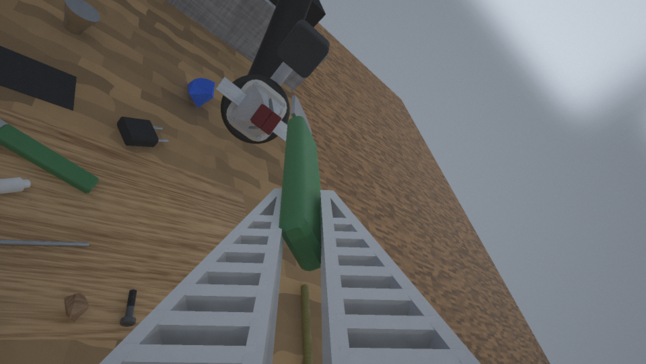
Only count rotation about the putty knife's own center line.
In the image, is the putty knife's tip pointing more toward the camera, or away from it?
Away
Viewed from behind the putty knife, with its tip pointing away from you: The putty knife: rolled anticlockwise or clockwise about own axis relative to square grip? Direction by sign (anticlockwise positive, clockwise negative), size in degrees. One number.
25.6
